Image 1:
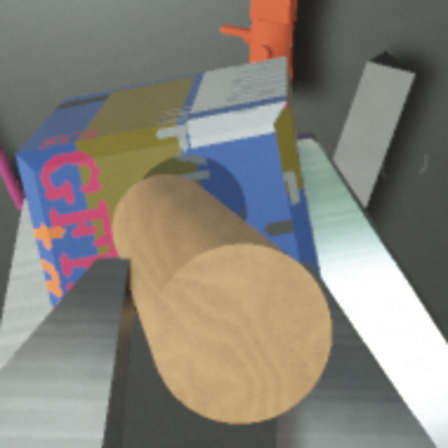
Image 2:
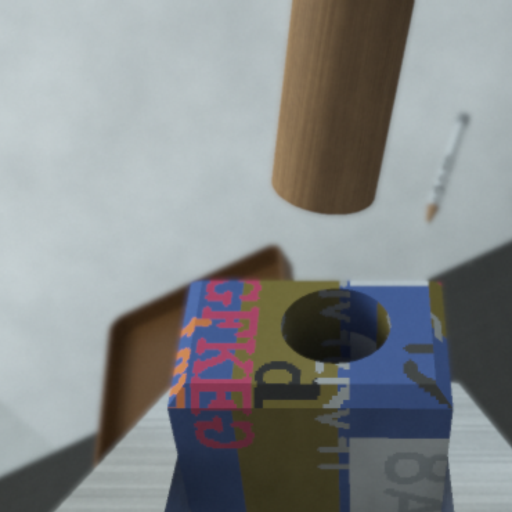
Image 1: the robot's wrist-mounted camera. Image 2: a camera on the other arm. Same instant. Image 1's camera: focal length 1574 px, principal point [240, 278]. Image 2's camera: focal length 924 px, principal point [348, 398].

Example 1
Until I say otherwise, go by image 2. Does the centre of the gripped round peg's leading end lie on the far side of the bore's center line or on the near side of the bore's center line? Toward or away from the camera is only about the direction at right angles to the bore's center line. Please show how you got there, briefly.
Image 2: tip at [323, 187], bore at [335, 324]
Image 1: tip at [166, 228], bore at [189, 210]
Let g be the gap along the axis, d the offset away from image 2's camera, and s the offset to the right in image 2
s ≈ -1.1 mm
In image 2 it looks 16.8 mm out along the axis: 0.73 g + 0.68 d = 16.8
In image 1 it looks 2.8 mm out along the axis: 0.22 g - 0.86 d - 0.46 s = 2.8
Solving: g = 20.6 mm, d = 2.6 mm
=> Far side
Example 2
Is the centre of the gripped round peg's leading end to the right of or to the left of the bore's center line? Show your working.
Tip at [323, 187], bore at [335, 324]
Gap along the axis ≈ 20.4 mm
Pushed straight in, it lands at [327, 311]
Its miss has a component of 8.0 px left
Scale that way ≈ 7.27 px/mm
Offset = 8.0 / 7.27 = 1.1 mm
=> Left
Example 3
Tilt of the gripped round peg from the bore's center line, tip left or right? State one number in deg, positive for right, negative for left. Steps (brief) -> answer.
Tip at [323, 187]
10 mm back along its center line: [336, 110]
If it were straight, that would be at [321, 113]
The difference has a component of 14.5 px right
At about 8.73 px/mm, that's 14.5 / 8.73 = 1.7 mm
Its tail end leans asin(1.7 / 10) = 10° that way, so its tip points left
=> -10
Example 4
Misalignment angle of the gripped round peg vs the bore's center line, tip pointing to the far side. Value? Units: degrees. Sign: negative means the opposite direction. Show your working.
If it were straight, the gripped round peg would be seen about 55° from end-on
It's seen about 61° from end-on
Its tail end leans 61 - 55 = 6° to the far side, so its tip points to the near side
=> -6
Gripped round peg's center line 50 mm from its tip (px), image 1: [204, 282]
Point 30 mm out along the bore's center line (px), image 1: [175, 266]
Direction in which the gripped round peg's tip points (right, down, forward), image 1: [-0.12, -0.13, 0.99]
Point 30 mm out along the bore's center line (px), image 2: [331, 128]
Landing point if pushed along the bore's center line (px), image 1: [177, 193]
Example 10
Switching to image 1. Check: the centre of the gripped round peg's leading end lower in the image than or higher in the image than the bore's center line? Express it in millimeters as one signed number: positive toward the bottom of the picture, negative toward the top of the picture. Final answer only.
-2.3
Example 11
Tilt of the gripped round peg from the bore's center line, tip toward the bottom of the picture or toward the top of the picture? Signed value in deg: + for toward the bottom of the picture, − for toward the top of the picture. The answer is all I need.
7
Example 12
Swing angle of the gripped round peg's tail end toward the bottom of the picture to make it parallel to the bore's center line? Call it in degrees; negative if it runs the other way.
7
